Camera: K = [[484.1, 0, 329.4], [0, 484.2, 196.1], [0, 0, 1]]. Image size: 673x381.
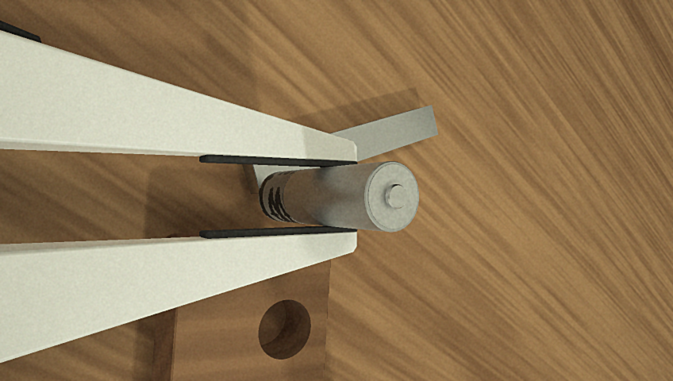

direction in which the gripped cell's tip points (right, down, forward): [-0.54, 0.00, 0.84]
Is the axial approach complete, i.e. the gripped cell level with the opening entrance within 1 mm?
yes
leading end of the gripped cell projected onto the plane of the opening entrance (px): [280, 196]
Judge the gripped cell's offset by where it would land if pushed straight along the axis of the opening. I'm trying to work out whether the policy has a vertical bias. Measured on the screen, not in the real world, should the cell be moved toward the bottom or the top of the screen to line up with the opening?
Bottom
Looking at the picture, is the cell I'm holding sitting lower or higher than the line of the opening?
higher
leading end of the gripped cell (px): [280, 196]
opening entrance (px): [285, 329]
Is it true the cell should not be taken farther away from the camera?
No
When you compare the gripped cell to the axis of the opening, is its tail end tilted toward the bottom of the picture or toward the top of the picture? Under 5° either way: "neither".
neither
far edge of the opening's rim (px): [309, 333]
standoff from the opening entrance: 0.2 mm
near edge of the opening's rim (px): [259, 325]
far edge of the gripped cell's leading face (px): [301, 203]
